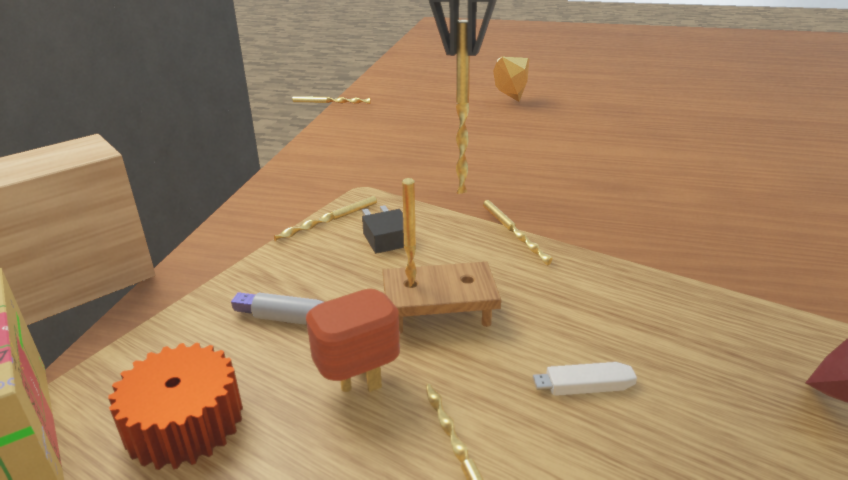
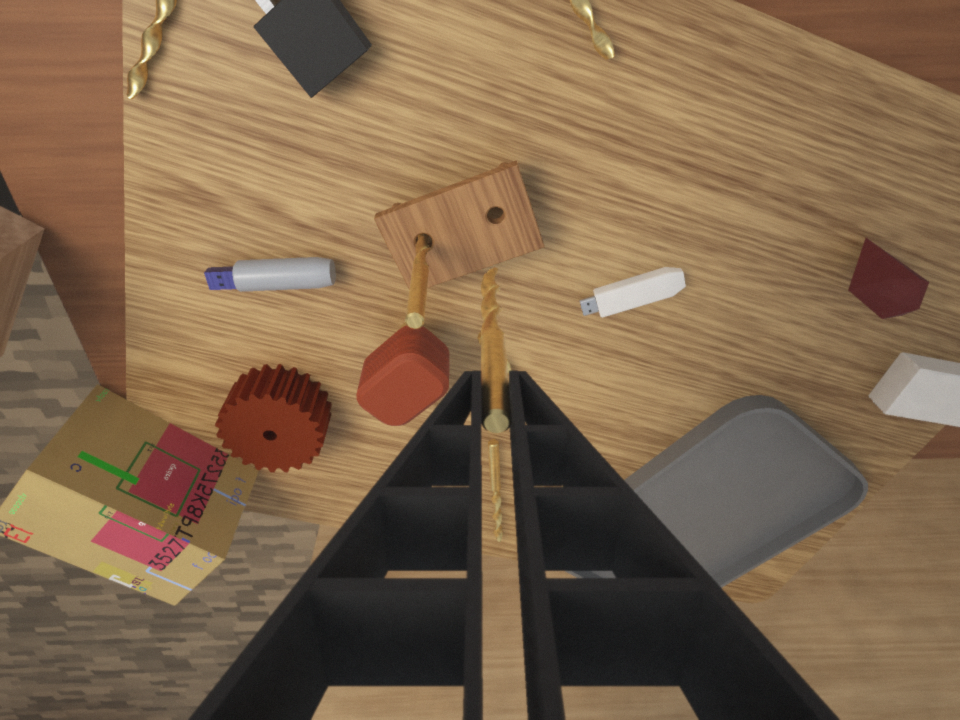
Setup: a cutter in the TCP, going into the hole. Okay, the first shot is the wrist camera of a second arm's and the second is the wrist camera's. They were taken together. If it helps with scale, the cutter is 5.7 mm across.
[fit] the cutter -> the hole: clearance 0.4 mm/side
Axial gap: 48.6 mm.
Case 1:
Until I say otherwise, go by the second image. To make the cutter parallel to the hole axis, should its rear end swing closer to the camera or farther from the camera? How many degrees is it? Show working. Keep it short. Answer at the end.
If it were straight, the cutter would be seen about 27° from end-on
It's seen about 21° from end-on
Its rear end leans 27 - 21 = 6° closer to the camera, so its leading end points farther from the camera
Answer: farther, 6°

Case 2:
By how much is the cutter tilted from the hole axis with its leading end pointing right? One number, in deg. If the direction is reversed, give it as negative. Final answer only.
1

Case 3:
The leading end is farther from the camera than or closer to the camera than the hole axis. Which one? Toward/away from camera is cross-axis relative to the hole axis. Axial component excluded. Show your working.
The second image: leading end at (490, 274), hole at (495, 216)
The first image: leading end at (461, 192), hole at (467, 279)
Let g be the gap along the axis, d the offset away from the second image's camera, and s the offset to the right in the second image
s ≈ -4.1 mm
In the second image it looks 16.5 mm out along the axis: 0.37 g + 0.93 d + 0.02 s = 16.5
In the first image it looks 40.6 mm out along the axis: 0.82 g - 0.58 d - 0.02 s = 40.6
Solving: g = 48.4 mm, d = -1.4 mm
Answer: closer
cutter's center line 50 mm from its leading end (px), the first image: (462, 85)
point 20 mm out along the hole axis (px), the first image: (468, 245)
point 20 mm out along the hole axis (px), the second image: (498, 238)
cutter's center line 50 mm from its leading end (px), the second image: (493, 354)
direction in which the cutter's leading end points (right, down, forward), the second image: [0.00, -0.49, 0.87]
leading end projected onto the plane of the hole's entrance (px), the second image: (484, 214)
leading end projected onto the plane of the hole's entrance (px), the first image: (459, 277)
